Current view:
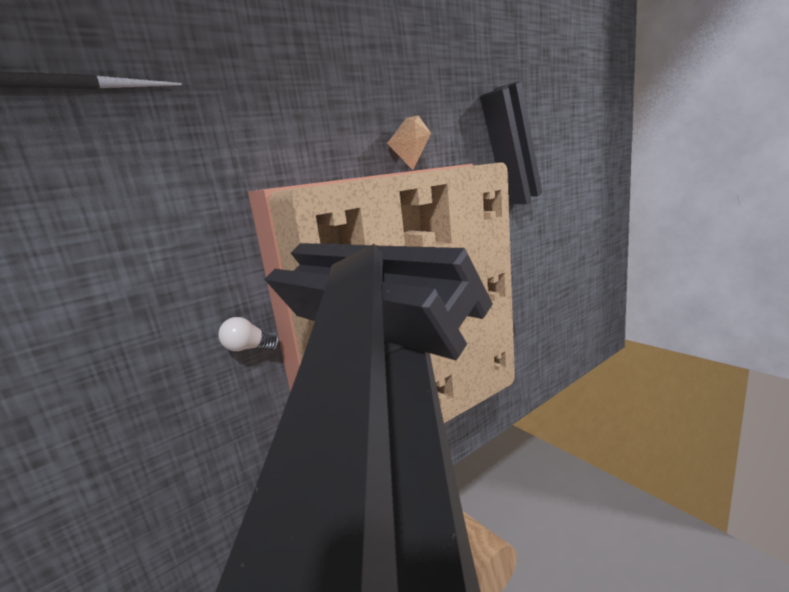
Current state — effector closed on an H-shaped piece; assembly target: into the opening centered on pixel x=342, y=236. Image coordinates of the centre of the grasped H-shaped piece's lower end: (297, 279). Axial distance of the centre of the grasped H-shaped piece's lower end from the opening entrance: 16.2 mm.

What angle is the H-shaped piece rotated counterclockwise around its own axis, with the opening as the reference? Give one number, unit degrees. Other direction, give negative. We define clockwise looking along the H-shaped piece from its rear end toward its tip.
30
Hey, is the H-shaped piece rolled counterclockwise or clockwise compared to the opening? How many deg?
30 deg counterclockwise
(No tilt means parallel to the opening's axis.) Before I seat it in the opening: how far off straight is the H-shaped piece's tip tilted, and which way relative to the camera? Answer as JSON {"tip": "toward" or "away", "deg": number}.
{"tip": "toward", "deg": 6}
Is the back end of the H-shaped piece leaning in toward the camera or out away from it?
away
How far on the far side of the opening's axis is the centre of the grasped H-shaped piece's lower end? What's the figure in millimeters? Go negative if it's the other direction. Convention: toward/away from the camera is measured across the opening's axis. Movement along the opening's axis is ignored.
-28.6
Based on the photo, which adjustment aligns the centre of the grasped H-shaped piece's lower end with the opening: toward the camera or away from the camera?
Away
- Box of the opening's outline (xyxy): [316, 208, 366, 265]
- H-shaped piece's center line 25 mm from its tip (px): (326, 284)
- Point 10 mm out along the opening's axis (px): (351, 237)
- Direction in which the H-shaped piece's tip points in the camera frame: [-0.68, -0.11, 0.72]
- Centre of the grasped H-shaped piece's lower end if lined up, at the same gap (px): (357, 238)
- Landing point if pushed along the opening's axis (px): (284, 275)
